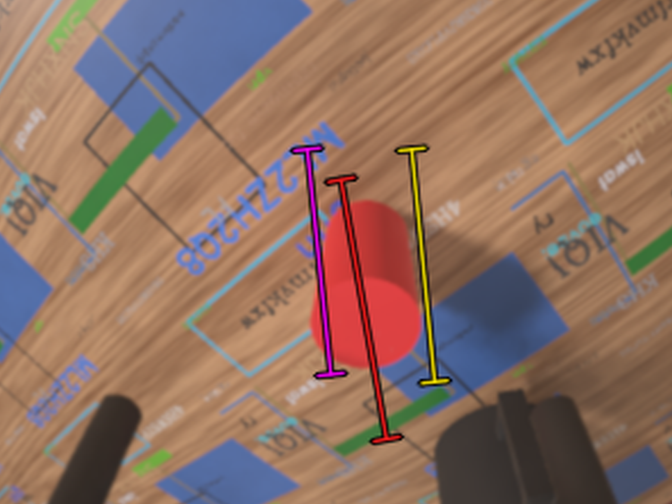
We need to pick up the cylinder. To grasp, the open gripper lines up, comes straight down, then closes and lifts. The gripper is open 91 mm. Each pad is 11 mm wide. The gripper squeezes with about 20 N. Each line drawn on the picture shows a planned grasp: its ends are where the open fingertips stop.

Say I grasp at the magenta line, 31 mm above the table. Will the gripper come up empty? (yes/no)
yes
